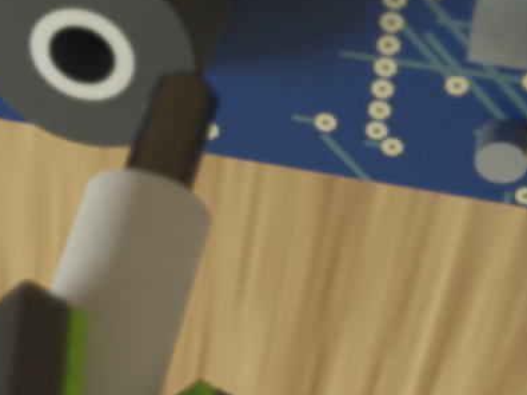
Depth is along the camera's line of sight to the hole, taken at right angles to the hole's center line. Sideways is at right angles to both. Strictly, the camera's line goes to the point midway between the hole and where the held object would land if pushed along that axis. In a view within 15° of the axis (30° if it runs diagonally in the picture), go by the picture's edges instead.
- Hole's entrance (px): x=82, y=55
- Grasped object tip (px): x=188, y=85
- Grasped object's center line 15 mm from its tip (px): x=134, y=252
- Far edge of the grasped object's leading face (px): x=181, y=96
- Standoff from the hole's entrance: 3.6 mm
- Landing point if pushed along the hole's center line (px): x=199, y=60
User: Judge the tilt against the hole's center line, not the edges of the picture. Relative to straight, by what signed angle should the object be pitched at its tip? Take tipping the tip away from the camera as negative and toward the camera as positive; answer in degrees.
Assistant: -18°
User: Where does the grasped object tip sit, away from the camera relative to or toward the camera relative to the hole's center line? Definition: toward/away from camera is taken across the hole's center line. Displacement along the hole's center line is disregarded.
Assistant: Toward
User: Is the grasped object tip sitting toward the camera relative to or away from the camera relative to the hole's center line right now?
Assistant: Toward
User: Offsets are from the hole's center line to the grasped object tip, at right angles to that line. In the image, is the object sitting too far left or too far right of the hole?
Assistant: Right
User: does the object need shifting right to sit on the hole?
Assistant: no
